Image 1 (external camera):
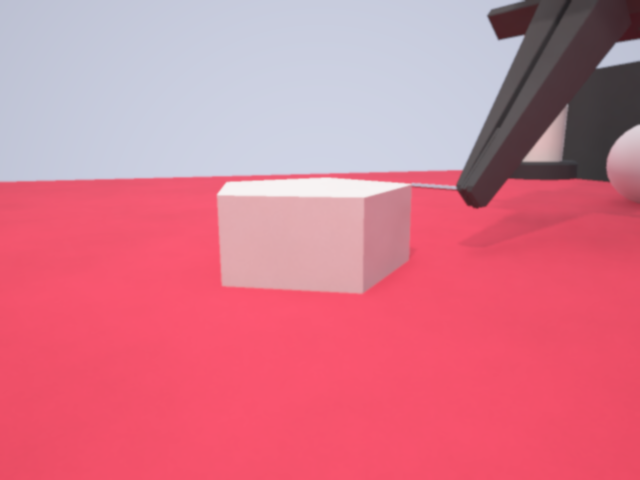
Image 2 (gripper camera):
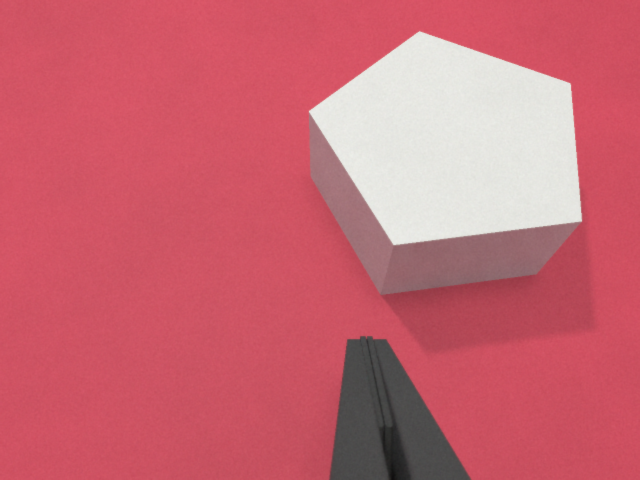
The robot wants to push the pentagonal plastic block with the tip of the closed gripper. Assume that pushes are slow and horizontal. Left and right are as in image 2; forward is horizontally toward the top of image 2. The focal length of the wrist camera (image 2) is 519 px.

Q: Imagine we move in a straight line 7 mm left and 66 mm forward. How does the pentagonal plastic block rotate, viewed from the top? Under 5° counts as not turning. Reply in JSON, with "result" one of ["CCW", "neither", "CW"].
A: {"result": "CW"}
